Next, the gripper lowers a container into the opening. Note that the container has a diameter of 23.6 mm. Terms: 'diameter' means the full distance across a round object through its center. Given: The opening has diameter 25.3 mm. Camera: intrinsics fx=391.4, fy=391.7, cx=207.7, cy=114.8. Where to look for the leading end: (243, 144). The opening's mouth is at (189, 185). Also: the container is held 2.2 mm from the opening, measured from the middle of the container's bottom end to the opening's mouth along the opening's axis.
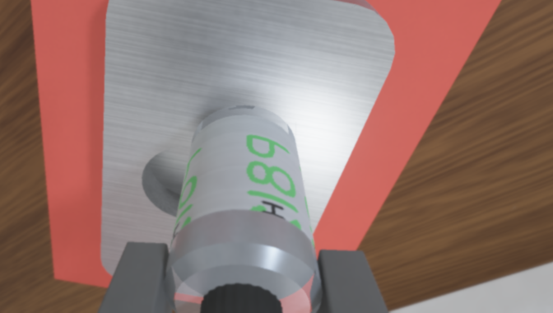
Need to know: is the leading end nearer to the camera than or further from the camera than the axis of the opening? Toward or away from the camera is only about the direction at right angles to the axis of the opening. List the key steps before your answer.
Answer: Leading end at (243, 144), opening at (189, 185)
Gap along the axis ≈ 2.2 mm
Pushed straight in, it lands at (243, 138)
Its miss has a component of 51.9 px nearer to the camera
Scale that way ≈ 3.13 px/mm
Offset = 51.9 / 3.13 = 16.6 mm
So: Nearer

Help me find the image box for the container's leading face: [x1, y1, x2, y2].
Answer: [201, 108, 286, 176]

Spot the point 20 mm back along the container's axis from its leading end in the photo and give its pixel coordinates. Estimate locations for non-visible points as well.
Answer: (242, 208)

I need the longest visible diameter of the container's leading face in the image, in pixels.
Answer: 85

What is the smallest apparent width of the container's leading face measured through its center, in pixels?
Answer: 68

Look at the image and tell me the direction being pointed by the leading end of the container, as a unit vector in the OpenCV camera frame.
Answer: [0.08, -0.54, 0.84]

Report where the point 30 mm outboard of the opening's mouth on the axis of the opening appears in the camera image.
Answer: (171, 292)

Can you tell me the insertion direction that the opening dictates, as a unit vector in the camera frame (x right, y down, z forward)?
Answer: [0.08, -0.54, 0.84]

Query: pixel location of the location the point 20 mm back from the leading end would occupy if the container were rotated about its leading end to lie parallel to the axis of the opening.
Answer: (242, 208)

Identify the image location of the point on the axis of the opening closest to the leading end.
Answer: (188, 191)

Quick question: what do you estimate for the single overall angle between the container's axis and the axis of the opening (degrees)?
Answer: 0
